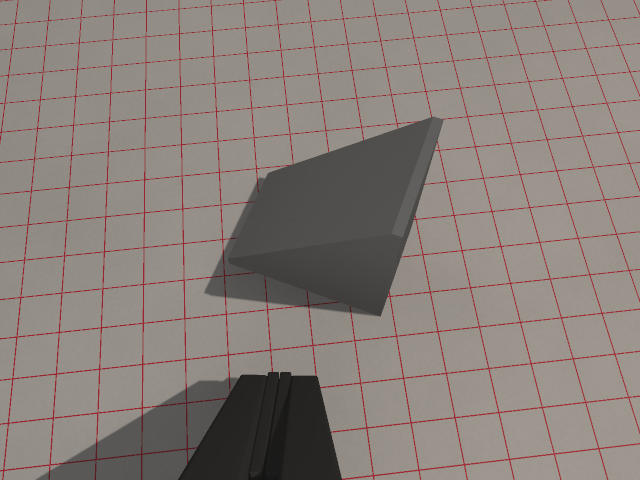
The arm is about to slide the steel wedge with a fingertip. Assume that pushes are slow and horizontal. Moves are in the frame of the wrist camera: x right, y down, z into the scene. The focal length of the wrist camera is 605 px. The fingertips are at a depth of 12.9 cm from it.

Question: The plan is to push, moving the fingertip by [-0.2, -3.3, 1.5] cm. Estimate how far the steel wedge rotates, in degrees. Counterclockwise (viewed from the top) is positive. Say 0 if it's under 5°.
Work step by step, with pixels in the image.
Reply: The push goes from [280, 403] to [275, 249].
In the image, it goes mostly up.
The center of mass is at [345, 223]. Projected to the push's height, it's at [344, 241].
The push's line passes left of the center of mass.
Pushing up, left of the center of mass, turns it clockwise.
Answer: -29

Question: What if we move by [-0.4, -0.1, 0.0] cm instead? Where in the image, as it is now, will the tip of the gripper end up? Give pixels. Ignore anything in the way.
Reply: [261, 401]
